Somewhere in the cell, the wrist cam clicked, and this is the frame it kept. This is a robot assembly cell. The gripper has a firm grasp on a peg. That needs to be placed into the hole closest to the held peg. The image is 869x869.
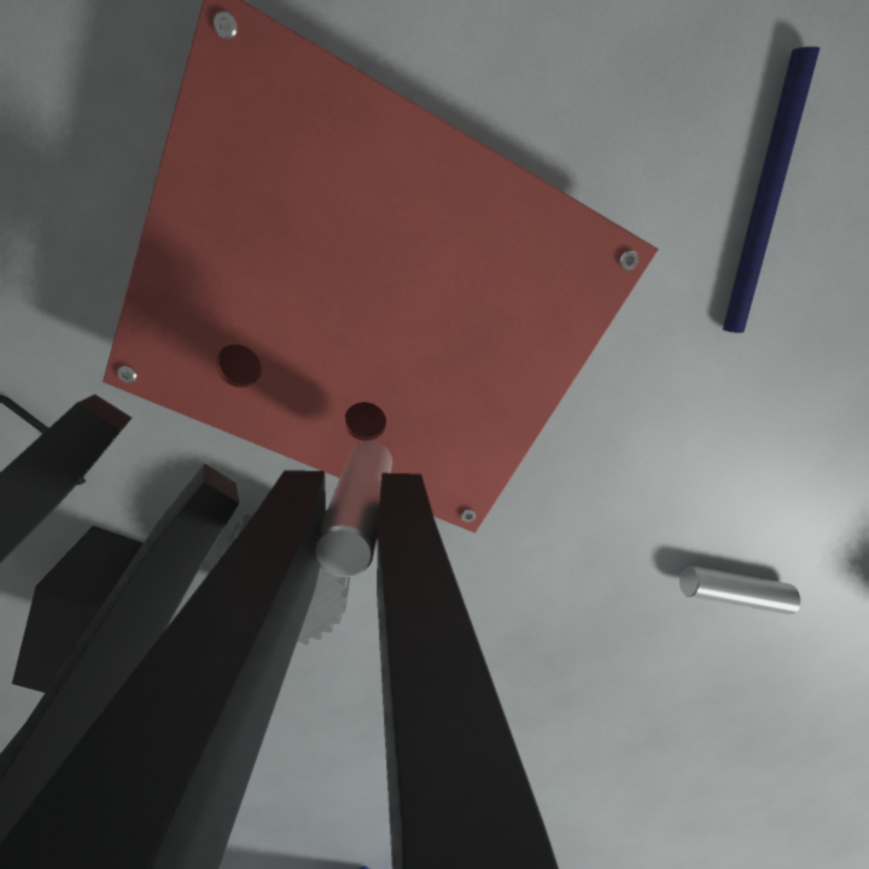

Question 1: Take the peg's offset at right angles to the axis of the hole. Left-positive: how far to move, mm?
3.1 mm
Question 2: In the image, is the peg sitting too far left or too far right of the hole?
Right
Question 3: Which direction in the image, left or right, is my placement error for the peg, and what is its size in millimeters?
Right, 3.1 mm
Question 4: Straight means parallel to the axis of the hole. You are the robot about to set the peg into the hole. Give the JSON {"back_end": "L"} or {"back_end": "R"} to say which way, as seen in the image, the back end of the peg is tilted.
{"back_end": "L"}
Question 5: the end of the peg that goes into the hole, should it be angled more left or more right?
left
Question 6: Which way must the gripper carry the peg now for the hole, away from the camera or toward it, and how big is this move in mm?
Toward the camera, 4.8 mm.
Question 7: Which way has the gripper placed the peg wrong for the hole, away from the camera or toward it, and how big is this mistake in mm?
Away from the camera, 4.8 mm.
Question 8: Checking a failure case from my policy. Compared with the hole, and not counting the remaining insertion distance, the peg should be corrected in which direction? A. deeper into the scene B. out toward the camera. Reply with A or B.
B
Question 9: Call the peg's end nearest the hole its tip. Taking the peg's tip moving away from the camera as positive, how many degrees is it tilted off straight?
2°
